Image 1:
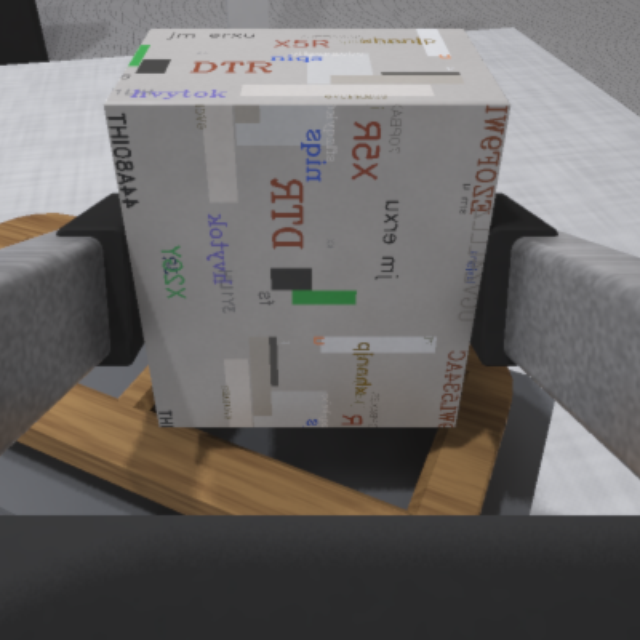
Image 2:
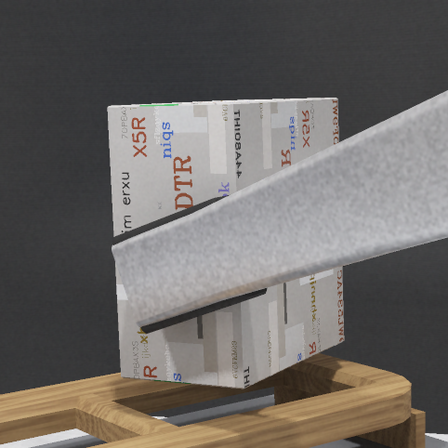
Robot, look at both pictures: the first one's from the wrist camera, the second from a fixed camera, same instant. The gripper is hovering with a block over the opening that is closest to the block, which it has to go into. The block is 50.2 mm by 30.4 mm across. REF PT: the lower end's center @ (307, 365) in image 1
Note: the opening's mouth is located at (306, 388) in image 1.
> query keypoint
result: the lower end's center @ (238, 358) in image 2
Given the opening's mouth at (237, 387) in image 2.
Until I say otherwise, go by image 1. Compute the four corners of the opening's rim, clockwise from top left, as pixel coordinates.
(231, 305), (457, 374), (407, 502), (147, 403)
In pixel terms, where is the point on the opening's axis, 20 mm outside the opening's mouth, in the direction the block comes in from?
(305, 310)
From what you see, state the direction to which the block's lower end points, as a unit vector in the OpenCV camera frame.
[0.00, 0.83, 0.56]
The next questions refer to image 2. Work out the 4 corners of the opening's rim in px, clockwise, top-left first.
(104, 393), (282, 358), (366, 381), (181, 423)
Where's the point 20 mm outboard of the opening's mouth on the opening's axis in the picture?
(235, 302)
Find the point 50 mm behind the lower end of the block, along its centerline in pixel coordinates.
(230, 140)
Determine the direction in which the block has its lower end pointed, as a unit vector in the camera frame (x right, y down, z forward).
[0.03, 0.99, 0.13]
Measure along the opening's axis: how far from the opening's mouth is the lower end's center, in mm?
7 mm
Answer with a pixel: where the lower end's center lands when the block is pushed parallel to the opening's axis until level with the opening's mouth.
(239, 387)
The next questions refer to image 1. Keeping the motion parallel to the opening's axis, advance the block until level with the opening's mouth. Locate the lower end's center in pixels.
(307, 390)
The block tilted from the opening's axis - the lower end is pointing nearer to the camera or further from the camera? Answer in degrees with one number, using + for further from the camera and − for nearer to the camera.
-1.3
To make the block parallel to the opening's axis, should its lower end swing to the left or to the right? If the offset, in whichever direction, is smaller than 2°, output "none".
none
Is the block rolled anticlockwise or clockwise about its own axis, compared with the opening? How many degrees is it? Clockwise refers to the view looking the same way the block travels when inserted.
anticlockwise, 24.7°
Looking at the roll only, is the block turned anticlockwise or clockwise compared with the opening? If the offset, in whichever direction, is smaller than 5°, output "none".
anticlockwise
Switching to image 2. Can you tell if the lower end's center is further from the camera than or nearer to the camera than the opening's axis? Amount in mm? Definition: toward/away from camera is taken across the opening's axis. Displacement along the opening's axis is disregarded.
0 mm
